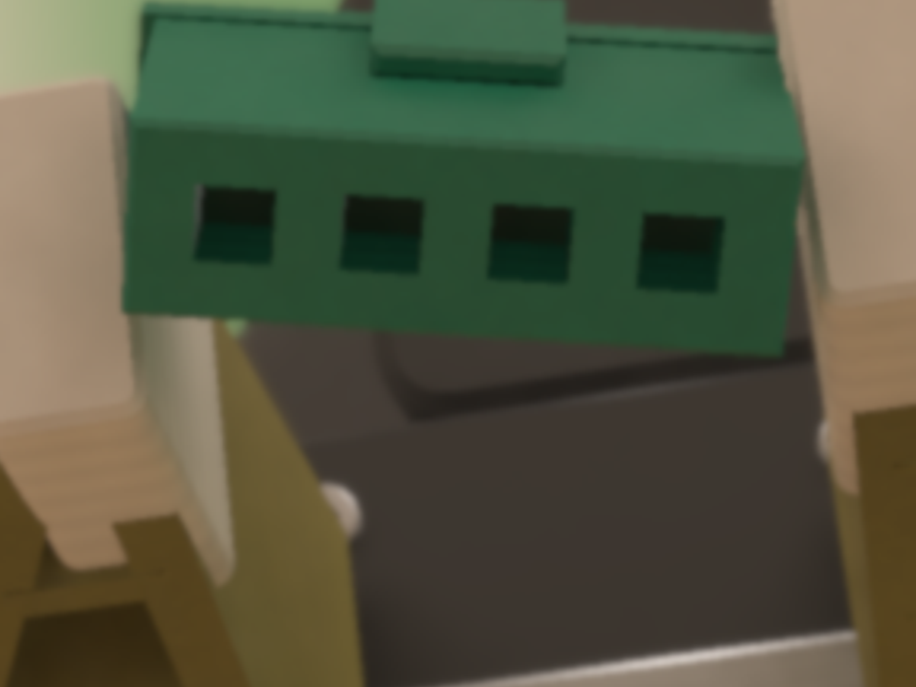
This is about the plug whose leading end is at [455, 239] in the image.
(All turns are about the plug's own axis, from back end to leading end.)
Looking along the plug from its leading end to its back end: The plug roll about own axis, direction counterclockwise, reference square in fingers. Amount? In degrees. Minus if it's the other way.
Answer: -13
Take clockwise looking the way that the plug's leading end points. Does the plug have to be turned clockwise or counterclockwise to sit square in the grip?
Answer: clockwise
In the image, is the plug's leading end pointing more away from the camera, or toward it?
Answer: toward
